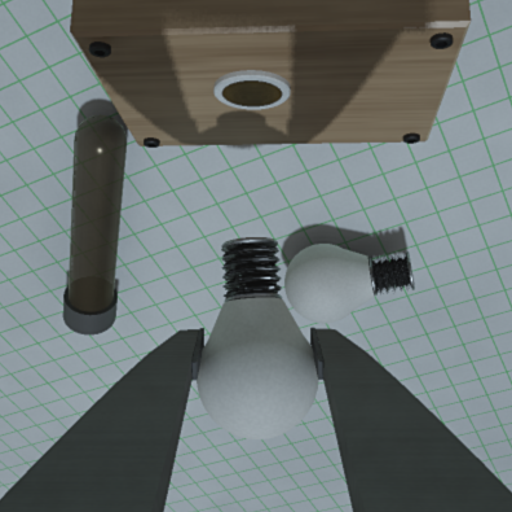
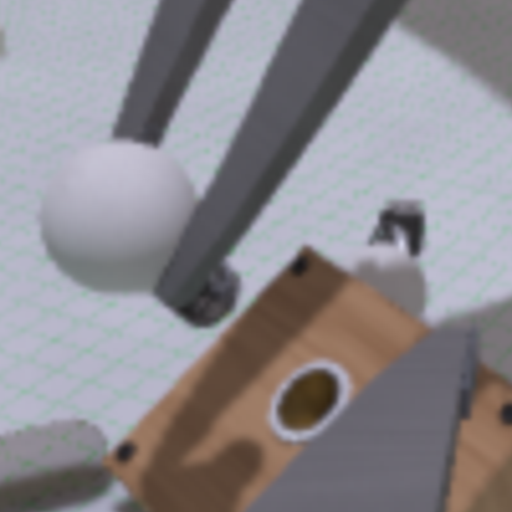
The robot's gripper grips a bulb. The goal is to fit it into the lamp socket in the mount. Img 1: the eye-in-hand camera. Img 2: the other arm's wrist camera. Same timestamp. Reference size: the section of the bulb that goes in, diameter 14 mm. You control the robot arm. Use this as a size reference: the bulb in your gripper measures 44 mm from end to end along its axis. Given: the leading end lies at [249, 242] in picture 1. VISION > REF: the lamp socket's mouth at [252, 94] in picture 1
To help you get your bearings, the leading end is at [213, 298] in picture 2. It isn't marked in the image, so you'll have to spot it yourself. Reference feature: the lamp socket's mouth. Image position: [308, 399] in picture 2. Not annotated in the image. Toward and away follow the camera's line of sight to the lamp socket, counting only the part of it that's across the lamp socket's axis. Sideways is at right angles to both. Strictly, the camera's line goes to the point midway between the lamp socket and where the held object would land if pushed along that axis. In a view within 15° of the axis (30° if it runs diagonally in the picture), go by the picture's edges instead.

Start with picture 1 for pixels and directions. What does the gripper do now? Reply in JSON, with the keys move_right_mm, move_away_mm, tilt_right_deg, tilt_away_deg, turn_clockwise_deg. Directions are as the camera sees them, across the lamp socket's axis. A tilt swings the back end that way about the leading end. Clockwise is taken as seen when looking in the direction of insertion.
{"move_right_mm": 0.0, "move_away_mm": 0.8, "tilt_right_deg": -4, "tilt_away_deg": -3, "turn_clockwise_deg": 0}
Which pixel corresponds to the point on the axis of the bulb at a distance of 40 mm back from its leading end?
[260, 418]
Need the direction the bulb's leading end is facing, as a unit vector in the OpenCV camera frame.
[-0.06, -0.97, 0.25]
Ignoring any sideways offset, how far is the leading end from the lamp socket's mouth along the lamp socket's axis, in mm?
39.0 mm
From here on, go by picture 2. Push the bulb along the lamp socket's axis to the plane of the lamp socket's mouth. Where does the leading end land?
[311, 396]
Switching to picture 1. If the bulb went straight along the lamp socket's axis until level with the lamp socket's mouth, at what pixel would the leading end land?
[252, 92]
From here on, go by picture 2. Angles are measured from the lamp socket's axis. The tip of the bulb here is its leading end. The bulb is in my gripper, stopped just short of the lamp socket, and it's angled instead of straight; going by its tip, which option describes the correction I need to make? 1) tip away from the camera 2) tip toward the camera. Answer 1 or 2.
2
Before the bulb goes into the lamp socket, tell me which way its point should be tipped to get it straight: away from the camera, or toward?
Toward
